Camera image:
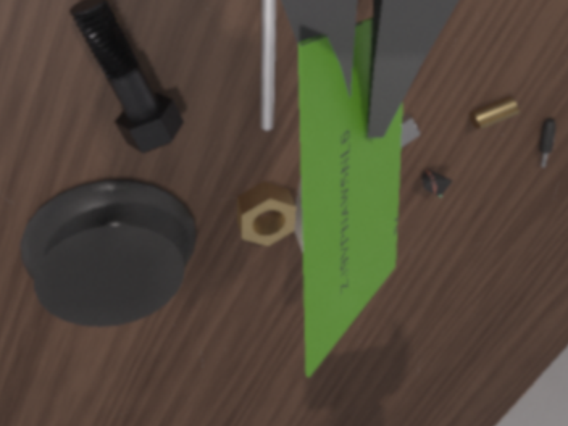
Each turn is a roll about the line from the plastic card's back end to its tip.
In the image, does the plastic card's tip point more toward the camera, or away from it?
Away
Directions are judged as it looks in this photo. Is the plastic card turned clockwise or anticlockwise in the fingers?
Clockwise
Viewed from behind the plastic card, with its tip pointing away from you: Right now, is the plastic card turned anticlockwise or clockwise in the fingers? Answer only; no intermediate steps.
Clockwise
